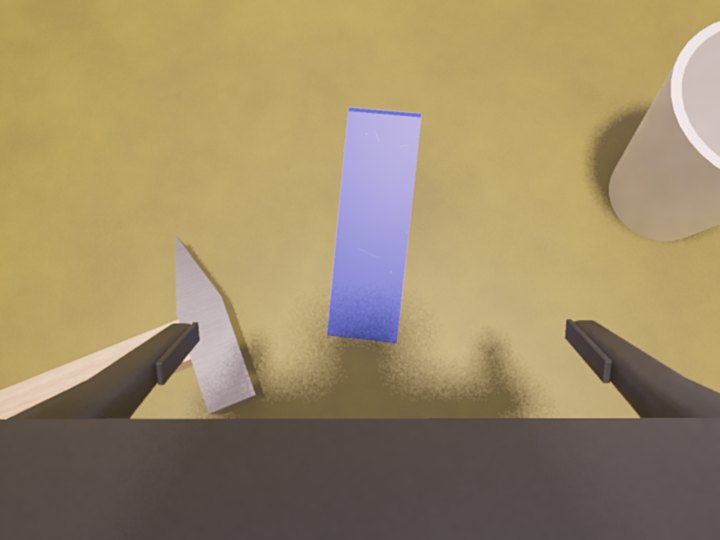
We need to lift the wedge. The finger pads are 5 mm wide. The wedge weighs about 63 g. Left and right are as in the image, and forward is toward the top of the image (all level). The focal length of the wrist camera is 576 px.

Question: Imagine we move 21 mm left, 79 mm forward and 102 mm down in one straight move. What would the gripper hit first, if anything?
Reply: Nothing

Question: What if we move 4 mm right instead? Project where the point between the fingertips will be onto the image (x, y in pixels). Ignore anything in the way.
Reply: (397, 329)

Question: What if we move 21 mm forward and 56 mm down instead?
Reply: (380, 298)

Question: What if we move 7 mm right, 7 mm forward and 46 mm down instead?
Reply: (400, 330)

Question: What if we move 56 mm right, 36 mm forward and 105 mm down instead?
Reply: (504, 288)

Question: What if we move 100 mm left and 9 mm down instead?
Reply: (29, 337)

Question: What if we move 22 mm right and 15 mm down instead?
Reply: (458, 337)

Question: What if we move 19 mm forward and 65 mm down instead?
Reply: (380, 308)

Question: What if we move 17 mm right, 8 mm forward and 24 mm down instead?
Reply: (436, 317)
